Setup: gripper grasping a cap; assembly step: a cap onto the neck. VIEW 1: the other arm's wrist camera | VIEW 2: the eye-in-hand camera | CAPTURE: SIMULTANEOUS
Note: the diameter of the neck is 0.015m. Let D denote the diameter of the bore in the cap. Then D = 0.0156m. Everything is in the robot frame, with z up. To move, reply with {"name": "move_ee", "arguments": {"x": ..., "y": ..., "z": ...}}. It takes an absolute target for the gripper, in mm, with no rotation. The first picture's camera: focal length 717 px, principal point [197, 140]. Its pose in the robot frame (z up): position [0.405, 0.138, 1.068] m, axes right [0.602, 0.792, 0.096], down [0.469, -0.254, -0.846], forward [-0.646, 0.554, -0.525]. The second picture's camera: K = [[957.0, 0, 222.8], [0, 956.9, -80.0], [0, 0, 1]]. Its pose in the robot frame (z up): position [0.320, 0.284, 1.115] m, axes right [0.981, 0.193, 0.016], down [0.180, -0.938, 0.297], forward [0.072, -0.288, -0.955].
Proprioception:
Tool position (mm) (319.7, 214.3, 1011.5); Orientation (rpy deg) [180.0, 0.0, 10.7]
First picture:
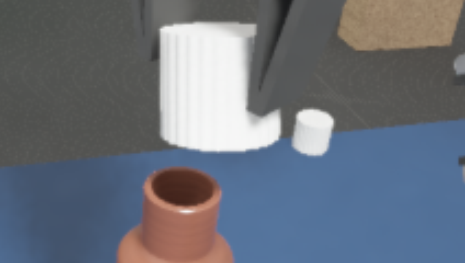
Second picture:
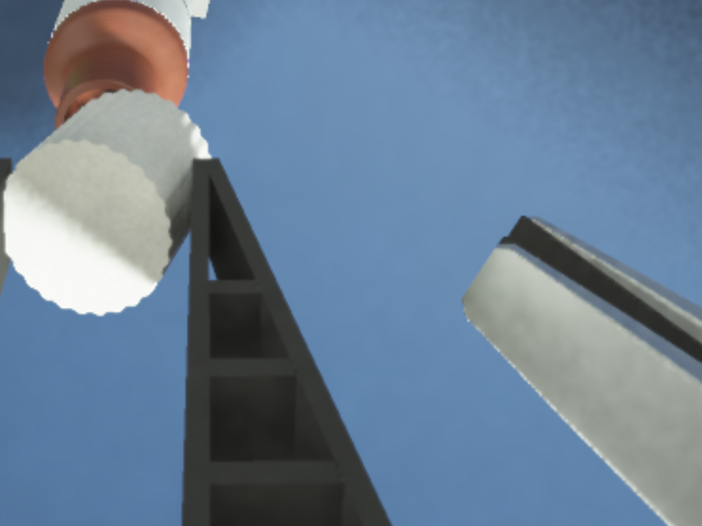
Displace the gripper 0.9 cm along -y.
{"name": "move_ee", "arguments": {"x": 319.7, "y": 205.3, "z": 1011.5}}
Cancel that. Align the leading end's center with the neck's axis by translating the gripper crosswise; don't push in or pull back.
{"name": "move_ee", "arguments": {"x": 314.4, "y": 211.4, "z": 1011.5}}
